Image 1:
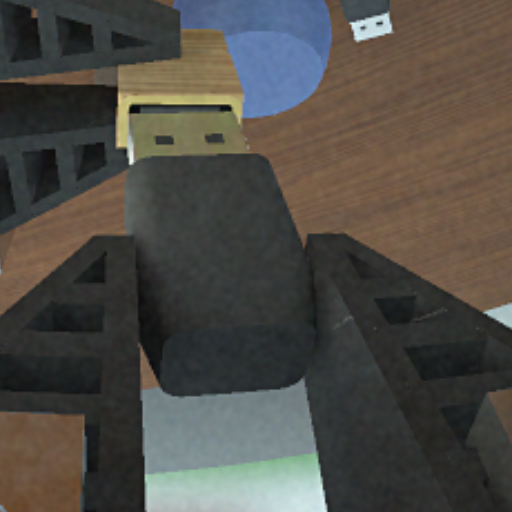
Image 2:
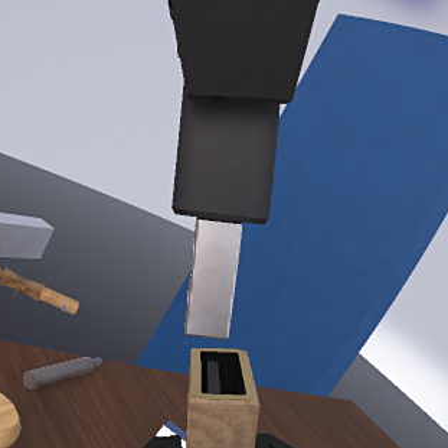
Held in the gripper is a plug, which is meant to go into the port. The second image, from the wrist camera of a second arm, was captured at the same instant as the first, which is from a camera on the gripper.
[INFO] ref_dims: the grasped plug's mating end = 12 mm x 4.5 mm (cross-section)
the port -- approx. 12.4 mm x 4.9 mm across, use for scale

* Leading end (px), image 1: [180, 129]
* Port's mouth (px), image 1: [180, 122]
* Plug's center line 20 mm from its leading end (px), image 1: [209, 245]
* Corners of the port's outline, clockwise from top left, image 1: [128, 103], [232, 104], [229, 140], [127, 140]
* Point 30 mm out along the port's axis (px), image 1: [203, 280]
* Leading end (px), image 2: [205, 323]
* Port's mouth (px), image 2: [221, 371]
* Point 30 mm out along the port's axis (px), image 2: [233, 107]
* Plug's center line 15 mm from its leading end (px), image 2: [220, 189]
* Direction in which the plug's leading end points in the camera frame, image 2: [-0.09, 0.97, 0.22]
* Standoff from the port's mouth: 6.0 mm
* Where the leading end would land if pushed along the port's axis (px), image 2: [202, 372]
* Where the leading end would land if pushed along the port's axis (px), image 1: [177, 105]
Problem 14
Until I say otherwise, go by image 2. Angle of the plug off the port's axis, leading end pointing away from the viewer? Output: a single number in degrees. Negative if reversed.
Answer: -4
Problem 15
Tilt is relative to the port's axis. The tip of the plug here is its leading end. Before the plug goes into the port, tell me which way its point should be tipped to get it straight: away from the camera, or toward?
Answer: Away
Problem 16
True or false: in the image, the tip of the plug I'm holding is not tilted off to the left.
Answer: False
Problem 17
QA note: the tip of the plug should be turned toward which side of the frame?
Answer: Right
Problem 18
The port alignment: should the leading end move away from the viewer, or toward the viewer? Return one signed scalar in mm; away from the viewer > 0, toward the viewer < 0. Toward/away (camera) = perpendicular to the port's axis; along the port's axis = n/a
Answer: 0.5
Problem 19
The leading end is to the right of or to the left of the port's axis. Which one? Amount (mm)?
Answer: Left, 2.2 mm
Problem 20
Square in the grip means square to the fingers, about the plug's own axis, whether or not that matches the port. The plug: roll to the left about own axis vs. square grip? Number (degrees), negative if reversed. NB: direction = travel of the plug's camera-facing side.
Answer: 0
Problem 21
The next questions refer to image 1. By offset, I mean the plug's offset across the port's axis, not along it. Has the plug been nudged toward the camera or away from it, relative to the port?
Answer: Toward it
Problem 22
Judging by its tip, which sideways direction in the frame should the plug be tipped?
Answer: Right
